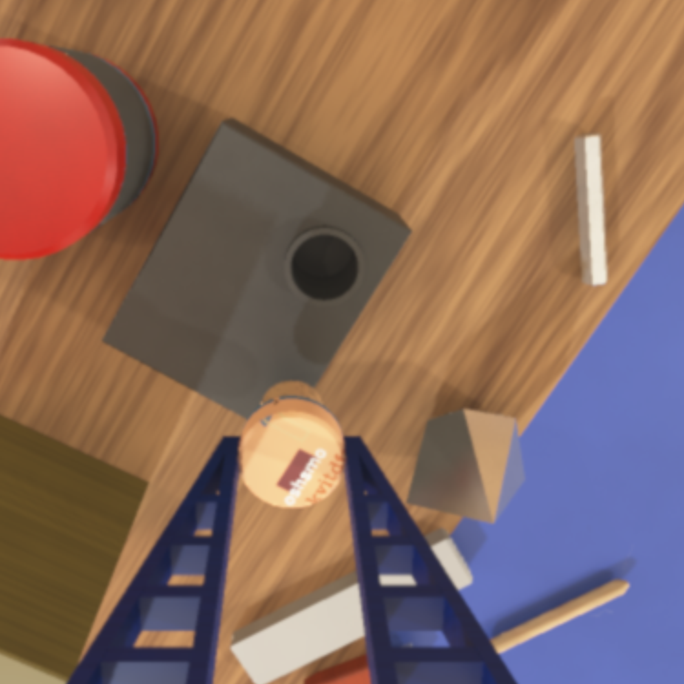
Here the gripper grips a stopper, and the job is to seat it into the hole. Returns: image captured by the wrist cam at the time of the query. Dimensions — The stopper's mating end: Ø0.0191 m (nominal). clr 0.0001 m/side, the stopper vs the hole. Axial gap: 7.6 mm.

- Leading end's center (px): (291, 409)
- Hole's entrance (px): (324, 267)
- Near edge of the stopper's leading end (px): (291, 380)
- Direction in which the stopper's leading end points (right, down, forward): [0.00, -0.25, 0.97]
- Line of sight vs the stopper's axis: 27°
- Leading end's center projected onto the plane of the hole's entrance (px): (292, 398)
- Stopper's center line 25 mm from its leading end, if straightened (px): (290, 451)

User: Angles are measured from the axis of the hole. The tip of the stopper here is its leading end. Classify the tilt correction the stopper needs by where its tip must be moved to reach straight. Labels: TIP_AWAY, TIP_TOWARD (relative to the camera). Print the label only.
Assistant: TIP_AWAY

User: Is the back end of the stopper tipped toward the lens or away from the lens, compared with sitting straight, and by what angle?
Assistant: Away from the lens, 3°

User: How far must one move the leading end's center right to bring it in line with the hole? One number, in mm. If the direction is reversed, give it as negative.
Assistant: 10

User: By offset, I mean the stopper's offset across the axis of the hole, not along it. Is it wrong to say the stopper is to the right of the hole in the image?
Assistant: Yes

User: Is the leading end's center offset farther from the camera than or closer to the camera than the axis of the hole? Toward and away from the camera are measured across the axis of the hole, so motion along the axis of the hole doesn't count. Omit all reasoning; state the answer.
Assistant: Farther
